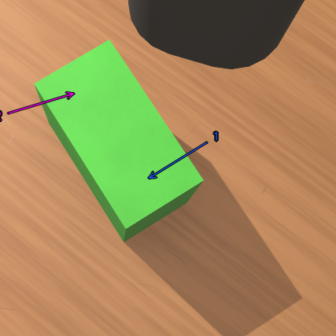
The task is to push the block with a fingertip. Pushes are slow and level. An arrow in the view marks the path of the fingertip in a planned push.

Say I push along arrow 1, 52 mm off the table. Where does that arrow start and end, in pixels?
From (206, 142) to (149, 177)

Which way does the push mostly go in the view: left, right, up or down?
left

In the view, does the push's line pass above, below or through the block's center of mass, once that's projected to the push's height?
Below it

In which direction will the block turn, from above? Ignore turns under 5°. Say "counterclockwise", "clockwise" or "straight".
clockwise
